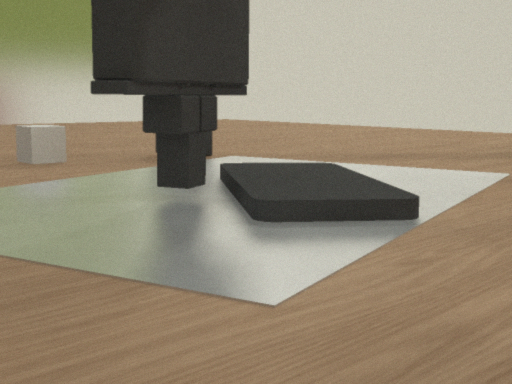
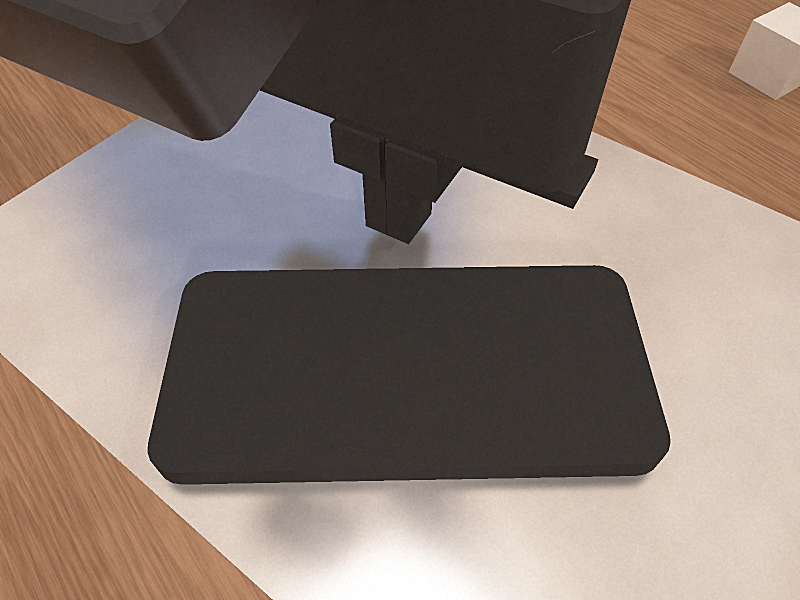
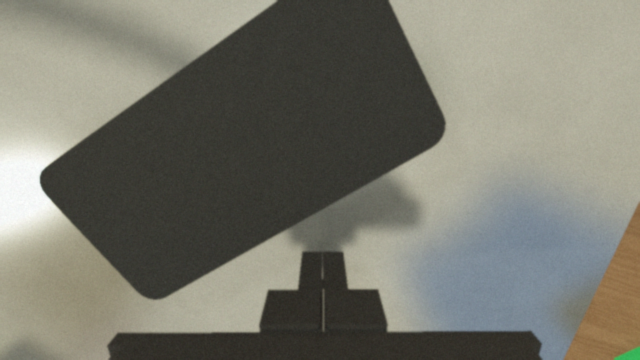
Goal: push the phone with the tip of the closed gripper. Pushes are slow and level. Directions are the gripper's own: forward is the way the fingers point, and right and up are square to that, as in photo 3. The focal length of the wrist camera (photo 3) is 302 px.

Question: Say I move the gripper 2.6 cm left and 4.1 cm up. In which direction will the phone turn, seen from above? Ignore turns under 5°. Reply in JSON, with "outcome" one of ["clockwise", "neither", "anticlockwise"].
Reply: {"outcome": "neither"}
